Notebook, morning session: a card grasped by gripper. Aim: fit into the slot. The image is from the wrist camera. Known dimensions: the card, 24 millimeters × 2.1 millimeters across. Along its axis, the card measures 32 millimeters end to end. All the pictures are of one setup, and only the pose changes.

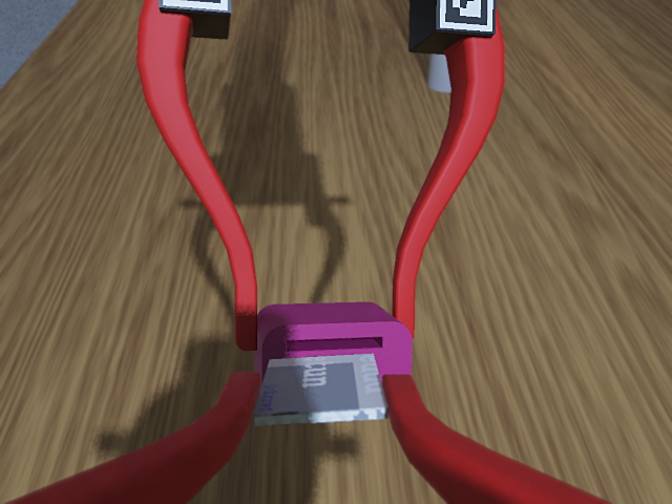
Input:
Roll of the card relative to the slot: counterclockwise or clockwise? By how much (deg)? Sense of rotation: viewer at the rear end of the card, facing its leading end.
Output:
4 deg counterclockwise
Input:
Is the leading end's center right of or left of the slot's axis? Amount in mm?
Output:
6.0 mm left
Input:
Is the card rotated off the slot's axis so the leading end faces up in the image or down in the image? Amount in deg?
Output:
0 deg
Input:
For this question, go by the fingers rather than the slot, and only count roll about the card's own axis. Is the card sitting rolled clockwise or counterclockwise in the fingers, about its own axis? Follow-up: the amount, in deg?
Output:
4 deg counterclockwise
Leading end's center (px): [321, 360]
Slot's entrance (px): [335, 344]
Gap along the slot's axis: 12.3 mm

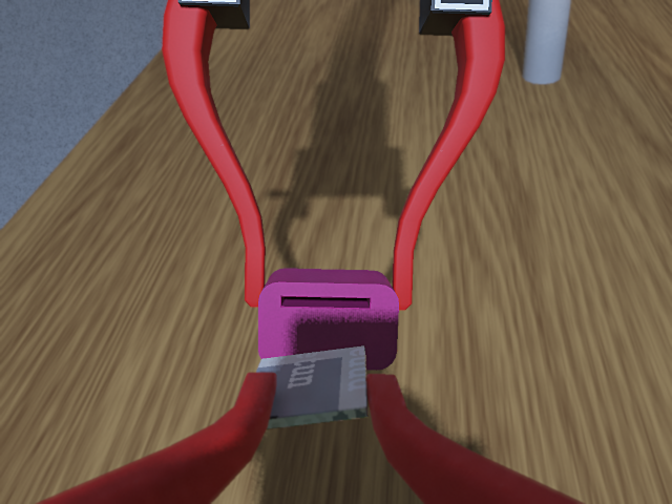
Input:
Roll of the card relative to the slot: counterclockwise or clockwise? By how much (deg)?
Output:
10 deg counterclockwise
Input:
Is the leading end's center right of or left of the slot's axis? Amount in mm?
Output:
2.8 mm left
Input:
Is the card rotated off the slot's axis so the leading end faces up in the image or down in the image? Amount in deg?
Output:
3 deg up
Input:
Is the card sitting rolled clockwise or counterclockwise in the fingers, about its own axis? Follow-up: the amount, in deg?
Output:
10 deg counterclockwise
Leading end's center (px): [313, 356]
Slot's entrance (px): [325, 302]
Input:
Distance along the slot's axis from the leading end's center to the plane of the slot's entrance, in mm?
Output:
Hard to tell from nearly end-on: about 14 to 31 mm. A side view would help.

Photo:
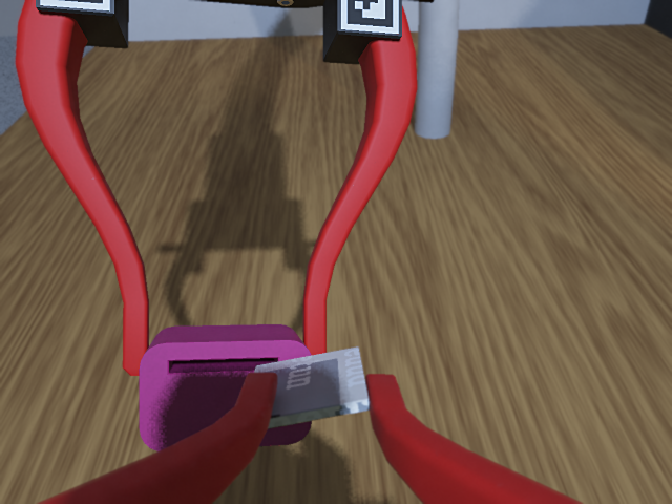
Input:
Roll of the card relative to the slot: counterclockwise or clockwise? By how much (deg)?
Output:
12 deg counterclockwise
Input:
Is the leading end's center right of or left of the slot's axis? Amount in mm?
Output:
19.0 mm right
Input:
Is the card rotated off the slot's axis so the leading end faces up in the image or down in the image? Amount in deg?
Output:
6 deg up
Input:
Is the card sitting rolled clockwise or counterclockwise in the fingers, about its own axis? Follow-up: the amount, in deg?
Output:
12 deg counterclockwise
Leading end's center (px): [308, 360]
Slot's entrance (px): [224, 365]
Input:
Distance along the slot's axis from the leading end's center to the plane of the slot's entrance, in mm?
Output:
Hard to tell from nearly end-on: about 0 to 5 mm. A side view would help.

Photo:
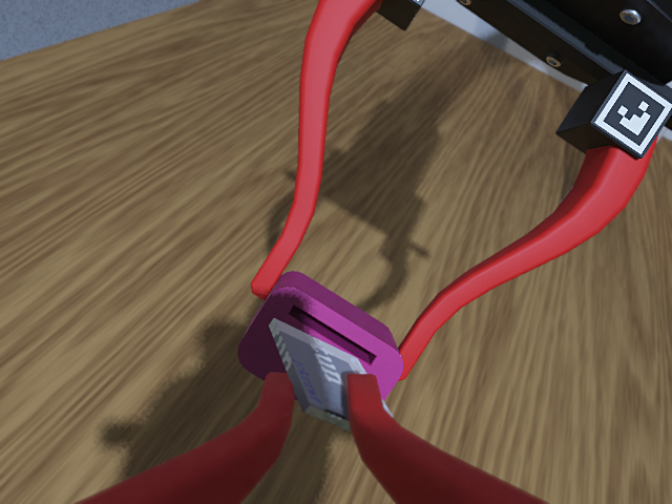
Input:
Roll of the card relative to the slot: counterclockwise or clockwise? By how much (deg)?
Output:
0 deg
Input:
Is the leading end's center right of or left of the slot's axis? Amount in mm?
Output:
4.3 mm left
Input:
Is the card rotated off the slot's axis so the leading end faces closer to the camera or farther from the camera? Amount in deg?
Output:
15 deg closer
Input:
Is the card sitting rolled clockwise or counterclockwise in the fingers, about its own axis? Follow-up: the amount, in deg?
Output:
34 deg clockwise
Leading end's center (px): [314, 341]
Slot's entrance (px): [332, 335]
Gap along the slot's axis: 13.2 mm

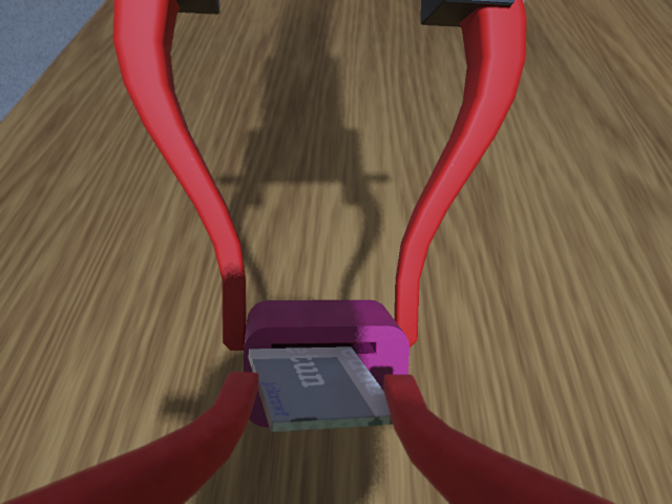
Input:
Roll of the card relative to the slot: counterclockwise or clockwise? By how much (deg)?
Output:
3 deg clockwise
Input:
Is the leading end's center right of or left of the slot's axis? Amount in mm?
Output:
5.5 mm left
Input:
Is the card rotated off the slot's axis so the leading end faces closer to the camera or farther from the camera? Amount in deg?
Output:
6 deg closer
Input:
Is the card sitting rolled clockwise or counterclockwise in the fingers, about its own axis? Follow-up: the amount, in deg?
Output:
4 deg clockwise
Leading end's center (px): [300, 351]
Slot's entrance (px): [324, 349]
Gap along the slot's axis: 2.0 mm

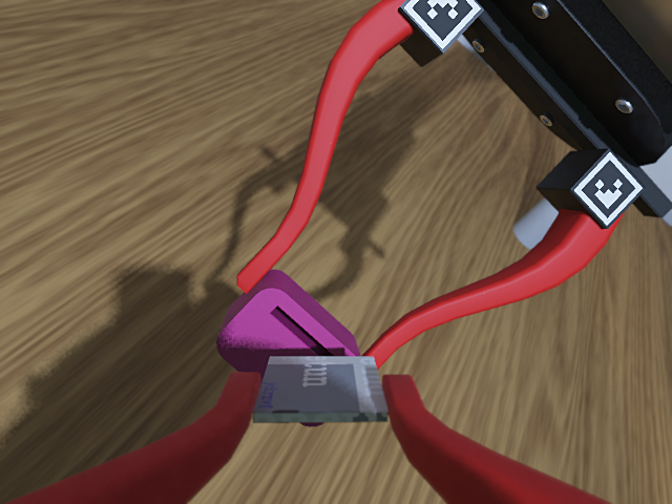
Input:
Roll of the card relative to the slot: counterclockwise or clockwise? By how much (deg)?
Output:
44 deg counterclockwise
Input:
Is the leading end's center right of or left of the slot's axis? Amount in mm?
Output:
2.9 mm right
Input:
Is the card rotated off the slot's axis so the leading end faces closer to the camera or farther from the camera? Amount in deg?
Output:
3 deg farther
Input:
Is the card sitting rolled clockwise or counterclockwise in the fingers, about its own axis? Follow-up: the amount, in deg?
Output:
1 deg counterclockwise
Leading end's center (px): [321, 360]
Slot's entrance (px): [307, 339]
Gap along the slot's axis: 23.9 mm

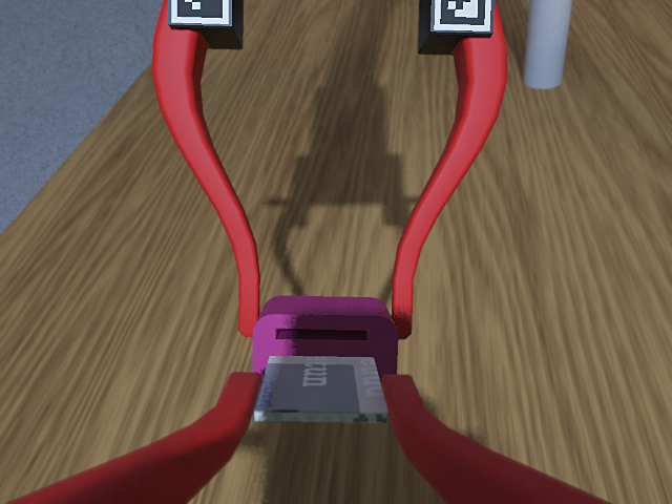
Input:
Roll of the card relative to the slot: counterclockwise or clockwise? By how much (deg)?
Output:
0 deg
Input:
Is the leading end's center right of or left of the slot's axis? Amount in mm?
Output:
0.0 mm
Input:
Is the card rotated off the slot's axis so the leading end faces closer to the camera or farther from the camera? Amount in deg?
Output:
0 deg
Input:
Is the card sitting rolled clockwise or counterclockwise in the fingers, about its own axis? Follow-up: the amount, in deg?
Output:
0 deg
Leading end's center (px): [321, 360]
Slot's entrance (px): [322, 335]
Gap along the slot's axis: 21.8 mm

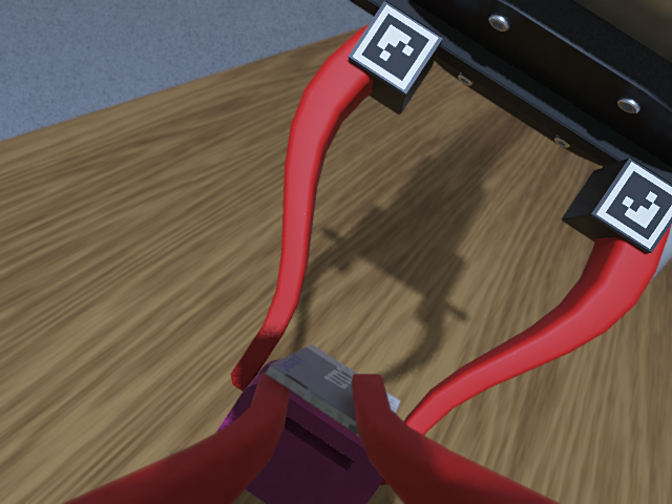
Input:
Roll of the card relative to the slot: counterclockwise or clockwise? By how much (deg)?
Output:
3 deg counterclockwise
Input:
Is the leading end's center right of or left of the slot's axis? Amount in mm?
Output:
6.4 mm right
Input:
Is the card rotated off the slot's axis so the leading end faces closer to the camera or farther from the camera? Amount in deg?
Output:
3 deg farther
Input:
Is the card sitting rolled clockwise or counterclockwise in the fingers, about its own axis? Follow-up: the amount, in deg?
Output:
30 deg clockwise
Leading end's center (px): [353, 375]
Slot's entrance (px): [307, 437]
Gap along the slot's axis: 1.9 mm
